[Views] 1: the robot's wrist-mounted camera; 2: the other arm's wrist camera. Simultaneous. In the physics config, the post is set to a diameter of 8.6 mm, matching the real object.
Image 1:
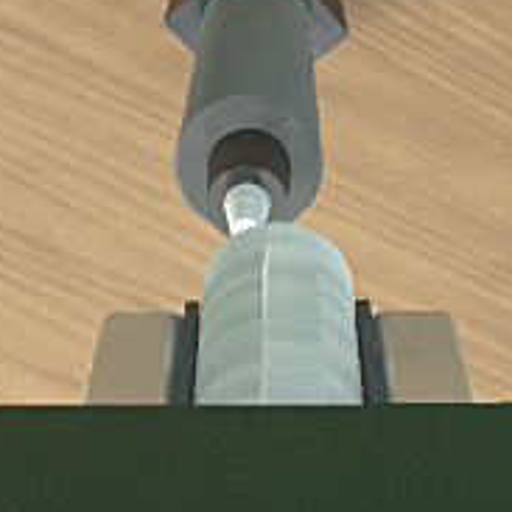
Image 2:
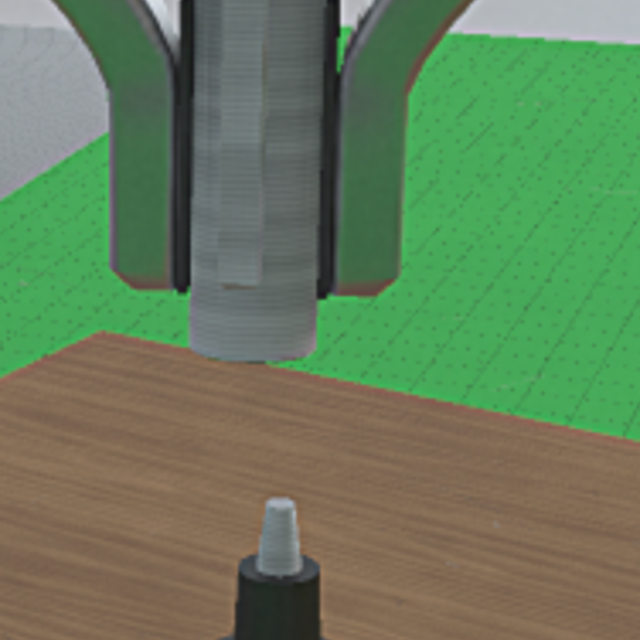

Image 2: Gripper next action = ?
Tilt the gripped part's rear end 5° nearer to the camera, pivoting on its leading end. Shift the gripped part 2.9 mm to the right and 2.2 mm further from the camera. Then slide it straight on.
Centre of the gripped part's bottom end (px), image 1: (277, 285)
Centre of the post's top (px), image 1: (245, 231)
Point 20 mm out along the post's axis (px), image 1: (240, 337)
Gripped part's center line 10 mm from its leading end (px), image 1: (277, 358)
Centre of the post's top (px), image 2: (280, 503)
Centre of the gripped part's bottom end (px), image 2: (252, 349)
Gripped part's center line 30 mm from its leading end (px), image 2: (260, 12)
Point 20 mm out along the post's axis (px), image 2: (286, 298)
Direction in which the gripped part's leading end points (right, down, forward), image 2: [0.00, 0.96, 0.29]
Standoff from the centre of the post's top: 15.8 mm
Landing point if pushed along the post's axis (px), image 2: (249, 511)
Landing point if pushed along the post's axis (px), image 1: (276, 207)
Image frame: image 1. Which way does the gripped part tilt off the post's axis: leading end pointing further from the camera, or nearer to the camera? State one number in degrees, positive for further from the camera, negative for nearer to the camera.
-5
